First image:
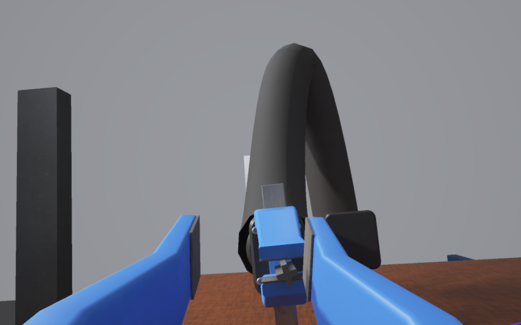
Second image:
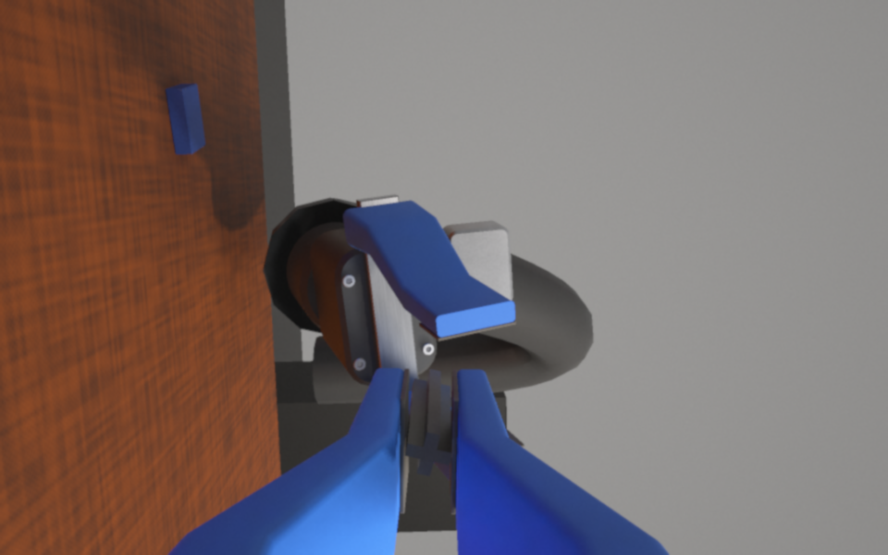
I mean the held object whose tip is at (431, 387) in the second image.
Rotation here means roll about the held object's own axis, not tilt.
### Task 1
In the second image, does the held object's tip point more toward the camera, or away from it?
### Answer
Away

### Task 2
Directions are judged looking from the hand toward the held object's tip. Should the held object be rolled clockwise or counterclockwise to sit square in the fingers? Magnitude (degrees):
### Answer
12° counterclockwise

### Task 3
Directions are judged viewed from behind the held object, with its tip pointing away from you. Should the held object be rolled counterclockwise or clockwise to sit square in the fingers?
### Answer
Counterclockwise
